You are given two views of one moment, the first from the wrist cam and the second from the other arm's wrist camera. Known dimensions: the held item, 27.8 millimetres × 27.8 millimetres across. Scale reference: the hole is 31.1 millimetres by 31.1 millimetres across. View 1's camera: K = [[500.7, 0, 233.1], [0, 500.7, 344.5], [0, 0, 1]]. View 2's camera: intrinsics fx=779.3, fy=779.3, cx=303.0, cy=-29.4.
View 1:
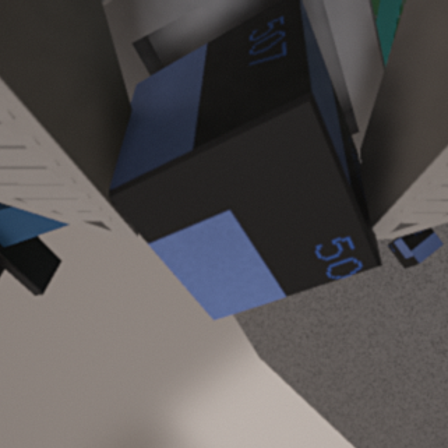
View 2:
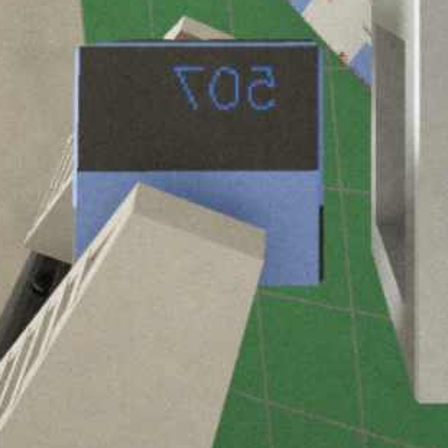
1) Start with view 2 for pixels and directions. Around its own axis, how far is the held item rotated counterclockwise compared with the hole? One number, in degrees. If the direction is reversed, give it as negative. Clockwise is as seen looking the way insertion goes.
3
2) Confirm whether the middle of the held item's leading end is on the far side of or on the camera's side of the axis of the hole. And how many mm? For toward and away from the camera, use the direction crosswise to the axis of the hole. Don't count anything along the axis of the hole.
0.0 mm
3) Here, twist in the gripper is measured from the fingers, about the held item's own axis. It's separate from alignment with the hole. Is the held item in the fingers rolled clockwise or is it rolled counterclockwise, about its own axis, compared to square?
Counterclockwise
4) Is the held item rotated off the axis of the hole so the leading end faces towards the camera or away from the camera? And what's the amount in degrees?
0 deg
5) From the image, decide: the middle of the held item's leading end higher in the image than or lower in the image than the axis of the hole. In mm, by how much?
Higher, 0.1 mm
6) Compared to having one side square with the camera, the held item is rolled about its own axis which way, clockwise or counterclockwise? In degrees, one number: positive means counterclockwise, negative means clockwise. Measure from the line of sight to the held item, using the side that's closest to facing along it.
-9
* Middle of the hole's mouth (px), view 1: (252, 90)
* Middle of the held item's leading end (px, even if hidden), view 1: (252, 118)
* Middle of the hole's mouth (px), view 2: (388, 145)
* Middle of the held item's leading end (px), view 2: (319, 144)
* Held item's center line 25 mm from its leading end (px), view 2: (133, 145)
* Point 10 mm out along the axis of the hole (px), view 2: (314, 146)
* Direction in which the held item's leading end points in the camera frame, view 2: [1.00, 0.00, 0.02]
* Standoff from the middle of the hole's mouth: 9.4 mm
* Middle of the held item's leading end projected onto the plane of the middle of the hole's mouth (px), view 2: (388, 144)
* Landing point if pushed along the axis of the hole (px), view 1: (253, 91)
